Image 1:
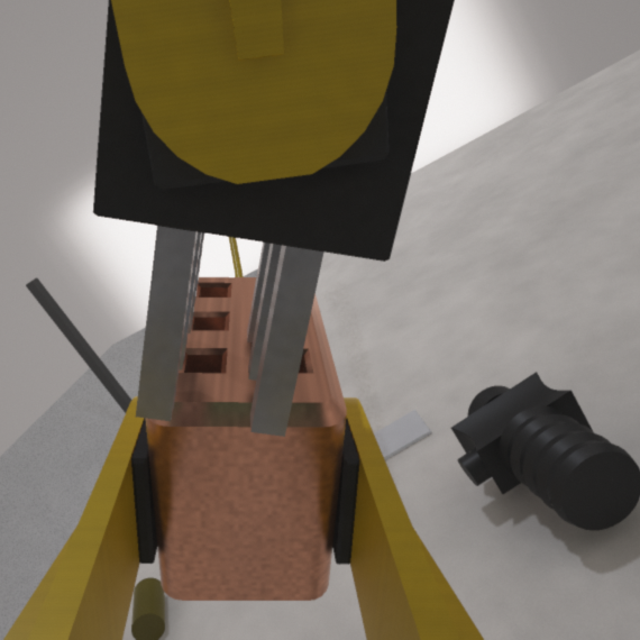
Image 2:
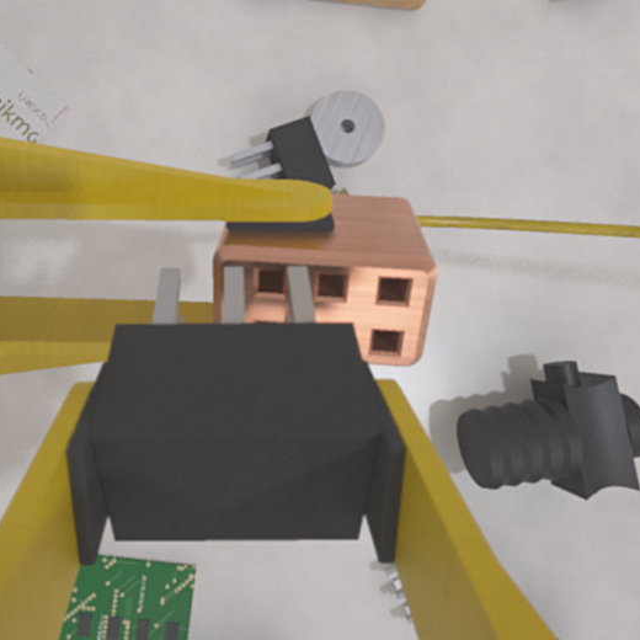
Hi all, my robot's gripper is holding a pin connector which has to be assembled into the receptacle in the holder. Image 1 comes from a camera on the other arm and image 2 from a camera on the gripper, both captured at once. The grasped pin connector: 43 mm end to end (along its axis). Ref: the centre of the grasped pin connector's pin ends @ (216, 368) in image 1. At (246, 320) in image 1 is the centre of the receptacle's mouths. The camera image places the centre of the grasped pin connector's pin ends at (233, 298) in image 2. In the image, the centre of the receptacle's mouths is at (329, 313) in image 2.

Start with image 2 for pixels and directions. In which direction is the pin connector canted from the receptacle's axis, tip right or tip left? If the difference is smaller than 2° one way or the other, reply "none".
Left

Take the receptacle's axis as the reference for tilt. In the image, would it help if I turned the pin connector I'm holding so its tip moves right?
Yes

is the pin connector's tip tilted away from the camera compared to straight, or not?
no

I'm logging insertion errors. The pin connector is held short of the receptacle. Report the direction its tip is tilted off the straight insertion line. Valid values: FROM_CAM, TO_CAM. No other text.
TO_CAM

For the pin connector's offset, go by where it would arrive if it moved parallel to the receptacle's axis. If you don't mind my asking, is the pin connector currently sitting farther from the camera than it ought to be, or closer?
closer

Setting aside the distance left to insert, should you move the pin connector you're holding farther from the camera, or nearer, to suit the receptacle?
Farther
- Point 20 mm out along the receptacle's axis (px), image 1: (246, 200)
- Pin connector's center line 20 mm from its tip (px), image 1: (240, 214)
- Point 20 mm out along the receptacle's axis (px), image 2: (331, 374)
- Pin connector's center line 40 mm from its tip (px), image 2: (235, 477)
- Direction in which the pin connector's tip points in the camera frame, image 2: [0.00, -0.58, 0.81]
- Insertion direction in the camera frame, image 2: [0.13, -0.45, 0.89]
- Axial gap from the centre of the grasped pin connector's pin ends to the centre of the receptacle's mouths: 3.1 mm
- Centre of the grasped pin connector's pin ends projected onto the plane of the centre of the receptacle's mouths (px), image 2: (235, 291)
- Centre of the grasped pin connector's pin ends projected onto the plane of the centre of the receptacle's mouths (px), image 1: (216, 388)

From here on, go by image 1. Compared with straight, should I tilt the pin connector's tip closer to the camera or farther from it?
Farther from the camera.

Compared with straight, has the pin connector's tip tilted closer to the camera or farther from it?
Closer to the camera.
